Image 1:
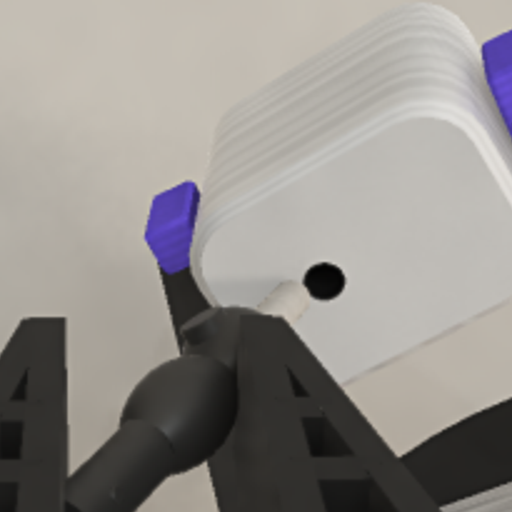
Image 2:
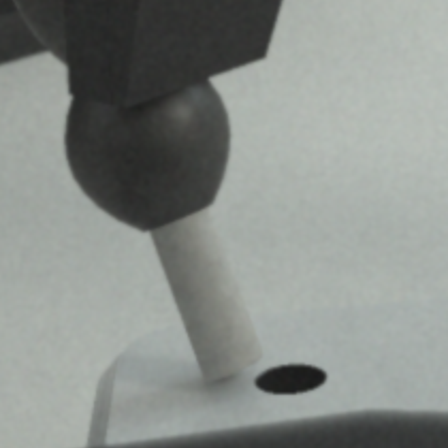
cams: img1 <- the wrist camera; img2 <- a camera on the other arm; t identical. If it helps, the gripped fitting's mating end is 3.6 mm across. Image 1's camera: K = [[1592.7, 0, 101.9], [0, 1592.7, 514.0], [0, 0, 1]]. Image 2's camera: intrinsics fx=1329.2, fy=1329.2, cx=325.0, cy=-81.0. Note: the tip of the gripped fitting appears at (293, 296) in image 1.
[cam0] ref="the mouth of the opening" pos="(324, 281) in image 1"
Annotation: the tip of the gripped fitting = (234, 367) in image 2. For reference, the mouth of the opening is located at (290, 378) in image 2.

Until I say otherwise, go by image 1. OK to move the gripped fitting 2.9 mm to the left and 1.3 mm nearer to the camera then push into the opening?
Not yet. That move goes the wrong way. Swing the gripped fitting's back end 21 deg to the right, pivoting on its tip. Shift the gripped fitting 2.9 mm to the right and 1.3 mm nearer to the camera. Then push it straight in.
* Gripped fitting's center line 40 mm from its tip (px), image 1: (96, 501)
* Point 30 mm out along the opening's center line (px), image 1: (317, 448)
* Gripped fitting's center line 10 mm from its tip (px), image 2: (172, 200)
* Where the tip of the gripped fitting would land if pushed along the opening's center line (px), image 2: (235, 380)
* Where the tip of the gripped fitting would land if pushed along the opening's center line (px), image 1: (293, 293)
